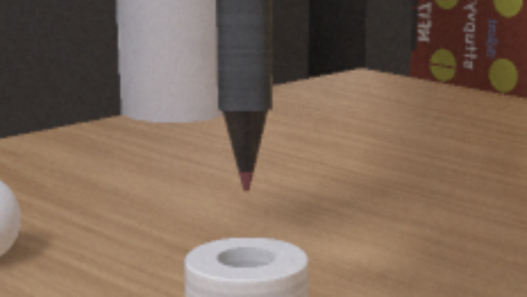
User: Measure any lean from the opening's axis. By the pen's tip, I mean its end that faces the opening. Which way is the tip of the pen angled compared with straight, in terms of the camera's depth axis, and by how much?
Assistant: Toward the camera, 10°
